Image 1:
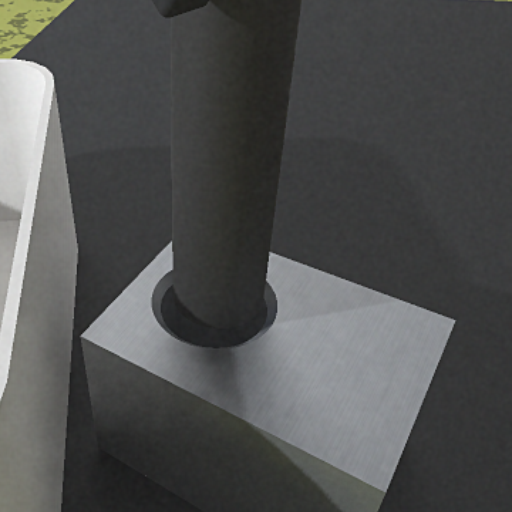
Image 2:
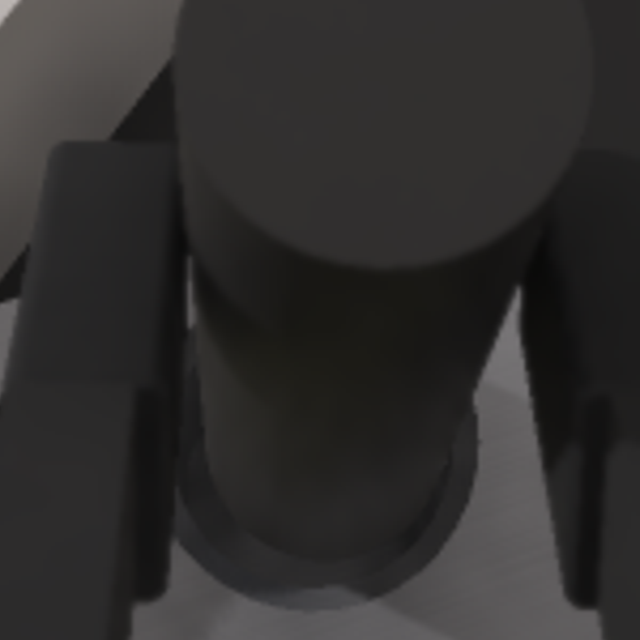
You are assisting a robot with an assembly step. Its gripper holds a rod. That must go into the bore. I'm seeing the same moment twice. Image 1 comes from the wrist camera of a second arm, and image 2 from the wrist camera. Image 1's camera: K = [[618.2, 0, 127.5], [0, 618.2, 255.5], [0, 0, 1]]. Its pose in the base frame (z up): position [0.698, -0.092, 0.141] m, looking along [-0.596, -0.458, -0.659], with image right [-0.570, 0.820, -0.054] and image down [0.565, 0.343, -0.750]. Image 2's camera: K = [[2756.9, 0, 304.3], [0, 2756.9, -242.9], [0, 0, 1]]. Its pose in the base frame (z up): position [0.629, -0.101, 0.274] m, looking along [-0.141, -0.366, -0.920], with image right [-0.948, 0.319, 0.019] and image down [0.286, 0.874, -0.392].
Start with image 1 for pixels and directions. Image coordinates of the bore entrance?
[213, 301]
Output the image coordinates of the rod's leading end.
[217, 295]
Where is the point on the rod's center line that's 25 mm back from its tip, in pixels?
[223, 202]
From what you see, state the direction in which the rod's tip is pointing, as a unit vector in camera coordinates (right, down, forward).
[0.05, 0.75, 0.66]
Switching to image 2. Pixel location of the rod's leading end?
[324, 437]
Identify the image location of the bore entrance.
[312, 438]
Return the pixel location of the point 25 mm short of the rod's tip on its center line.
[333, 380]
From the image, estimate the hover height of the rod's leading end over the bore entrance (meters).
0.001
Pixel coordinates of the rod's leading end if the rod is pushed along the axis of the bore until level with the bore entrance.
[324, 439]
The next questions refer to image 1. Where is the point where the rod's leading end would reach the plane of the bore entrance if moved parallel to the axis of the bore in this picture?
[217, 299]
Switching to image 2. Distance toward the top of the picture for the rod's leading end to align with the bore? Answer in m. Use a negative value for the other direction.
0.000
